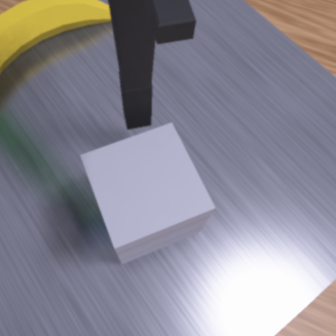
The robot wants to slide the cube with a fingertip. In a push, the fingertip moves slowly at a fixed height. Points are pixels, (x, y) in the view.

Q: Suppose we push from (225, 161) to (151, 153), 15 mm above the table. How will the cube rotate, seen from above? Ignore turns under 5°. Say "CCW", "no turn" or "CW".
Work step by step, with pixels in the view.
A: In the view, it goes mostly left.
The center of mass is at (145, 197). Projected to the push's height, it's at (145, 203).
The push's line passes above the center of mass.
Pushing left, above the center of mass, turns it counterclockwise.
Answer: CCW
